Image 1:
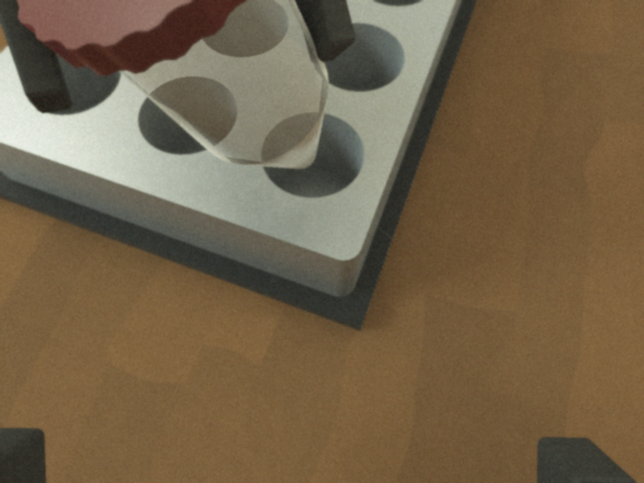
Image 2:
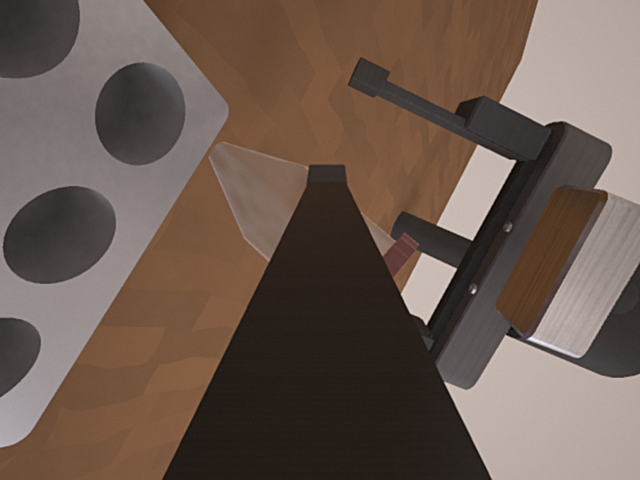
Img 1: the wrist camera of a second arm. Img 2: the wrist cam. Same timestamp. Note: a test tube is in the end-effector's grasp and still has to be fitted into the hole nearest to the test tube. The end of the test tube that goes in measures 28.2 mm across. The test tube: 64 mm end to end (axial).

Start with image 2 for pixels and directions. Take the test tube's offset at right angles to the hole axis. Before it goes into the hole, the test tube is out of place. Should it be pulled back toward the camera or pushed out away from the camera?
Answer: Pulled back
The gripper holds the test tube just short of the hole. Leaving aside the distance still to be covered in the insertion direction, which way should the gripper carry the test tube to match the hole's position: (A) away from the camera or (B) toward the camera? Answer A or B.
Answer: B
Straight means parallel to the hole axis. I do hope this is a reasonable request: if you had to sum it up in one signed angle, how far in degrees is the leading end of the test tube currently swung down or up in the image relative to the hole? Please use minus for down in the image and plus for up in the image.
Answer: +16°
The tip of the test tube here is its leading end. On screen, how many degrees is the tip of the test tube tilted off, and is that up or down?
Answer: 16°, up
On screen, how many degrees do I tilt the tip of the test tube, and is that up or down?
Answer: 16°, down
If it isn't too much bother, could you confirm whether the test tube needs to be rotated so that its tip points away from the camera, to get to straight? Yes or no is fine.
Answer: Yes
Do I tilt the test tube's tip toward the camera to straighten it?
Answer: No.
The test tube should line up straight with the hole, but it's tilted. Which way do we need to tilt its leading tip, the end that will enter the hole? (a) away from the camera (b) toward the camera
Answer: a
